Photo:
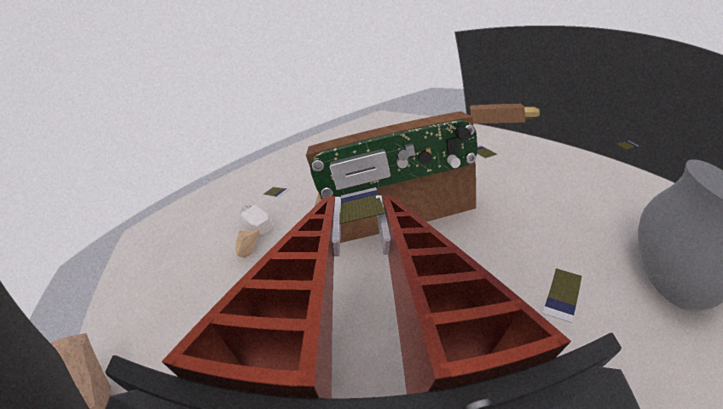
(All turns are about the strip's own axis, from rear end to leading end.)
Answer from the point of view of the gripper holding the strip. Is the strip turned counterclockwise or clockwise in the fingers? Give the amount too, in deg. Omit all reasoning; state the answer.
counterclockwise, 12 deg
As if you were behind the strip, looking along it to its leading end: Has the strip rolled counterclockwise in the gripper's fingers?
yes
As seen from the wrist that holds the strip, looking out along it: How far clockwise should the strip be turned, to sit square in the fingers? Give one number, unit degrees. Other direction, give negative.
12
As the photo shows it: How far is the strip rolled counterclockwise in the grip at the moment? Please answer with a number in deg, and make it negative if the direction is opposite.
12
